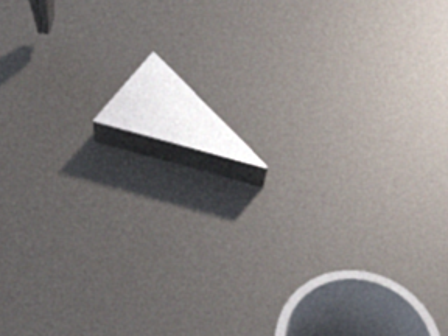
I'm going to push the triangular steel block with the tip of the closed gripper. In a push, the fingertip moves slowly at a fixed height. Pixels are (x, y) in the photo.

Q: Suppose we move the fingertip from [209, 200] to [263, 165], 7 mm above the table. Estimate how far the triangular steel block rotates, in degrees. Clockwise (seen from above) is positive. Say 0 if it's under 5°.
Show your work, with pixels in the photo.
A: In the photo, it goes mostly right.
The center of mass is at [169, 122].
The push's line passes below the center of mass.
Pushing right, below the center of mass, turns it counterclockwise.
Answer: -16
